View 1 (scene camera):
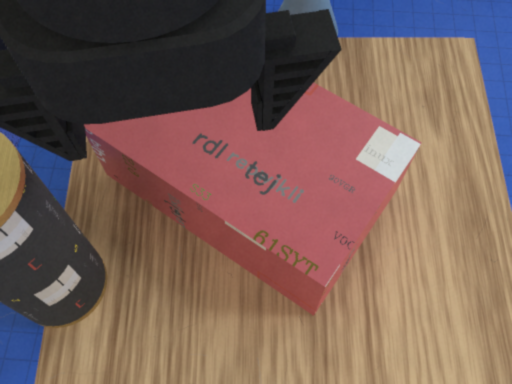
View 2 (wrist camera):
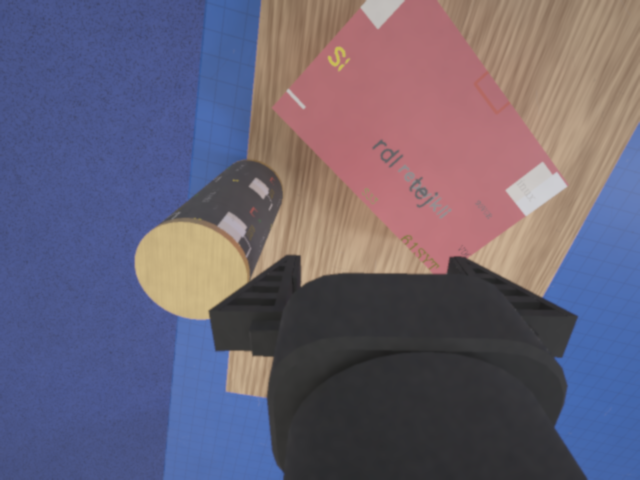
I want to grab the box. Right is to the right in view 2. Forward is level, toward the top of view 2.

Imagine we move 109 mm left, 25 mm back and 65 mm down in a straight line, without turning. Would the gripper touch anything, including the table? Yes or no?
Yes
